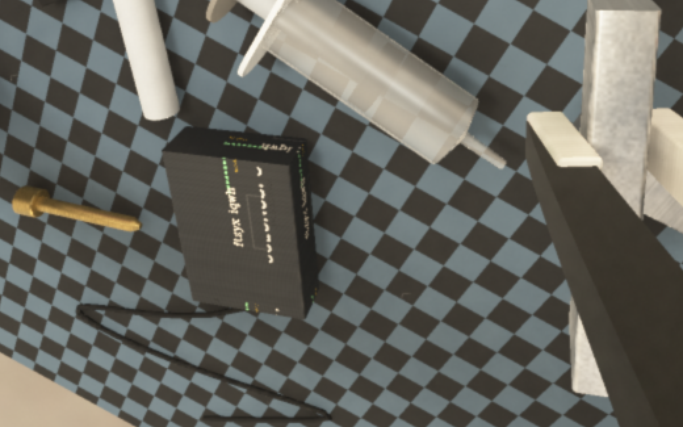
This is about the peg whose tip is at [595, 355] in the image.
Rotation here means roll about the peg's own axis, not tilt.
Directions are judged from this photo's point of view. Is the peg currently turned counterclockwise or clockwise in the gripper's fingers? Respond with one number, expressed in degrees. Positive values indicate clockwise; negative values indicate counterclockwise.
+13
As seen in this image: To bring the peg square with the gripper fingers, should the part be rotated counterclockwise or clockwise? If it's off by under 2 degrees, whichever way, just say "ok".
counterclockwise
